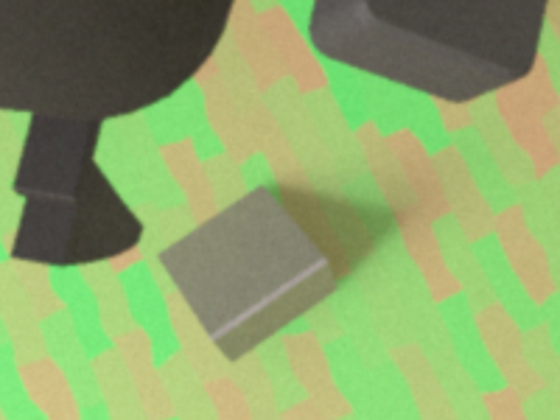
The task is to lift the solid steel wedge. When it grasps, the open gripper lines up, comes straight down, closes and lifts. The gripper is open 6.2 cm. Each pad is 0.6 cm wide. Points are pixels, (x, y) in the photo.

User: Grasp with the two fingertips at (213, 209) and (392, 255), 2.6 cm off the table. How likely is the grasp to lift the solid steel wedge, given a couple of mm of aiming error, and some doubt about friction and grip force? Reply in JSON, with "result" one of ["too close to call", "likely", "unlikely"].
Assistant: {"result": "unlikely"}
